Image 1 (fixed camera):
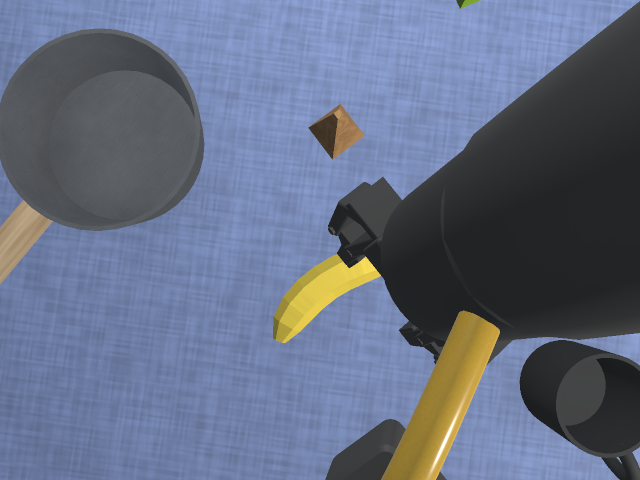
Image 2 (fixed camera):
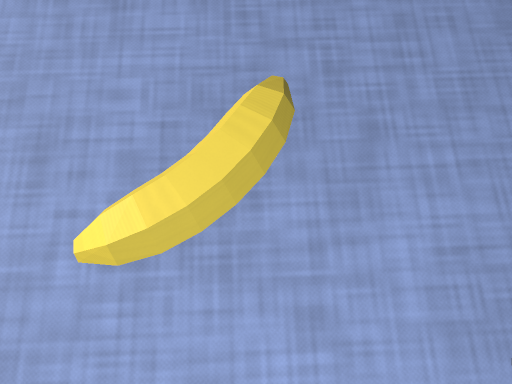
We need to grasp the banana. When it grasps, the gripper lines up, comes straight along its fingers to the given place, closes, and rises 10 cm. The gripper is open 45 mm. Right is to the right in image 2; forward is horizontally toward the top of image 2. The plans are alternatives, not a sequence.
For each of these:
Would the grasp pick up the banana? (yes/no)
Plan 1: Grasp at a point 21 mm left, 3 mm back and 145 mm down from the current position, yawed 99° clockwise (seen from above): no
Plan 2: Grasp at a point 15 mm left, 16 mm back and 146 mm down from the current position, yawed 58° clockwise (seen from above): no
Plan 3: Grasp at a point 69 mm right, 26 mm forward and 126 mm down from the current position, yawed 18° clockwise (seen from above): no
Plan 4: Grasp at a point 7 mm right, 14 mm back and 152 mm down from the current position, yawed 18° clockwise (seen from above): yes
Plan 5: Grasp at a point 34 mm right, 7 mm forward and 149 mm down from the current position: yes
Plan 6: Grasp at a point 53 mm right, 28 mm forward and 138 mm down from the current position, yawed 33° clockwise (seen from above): no
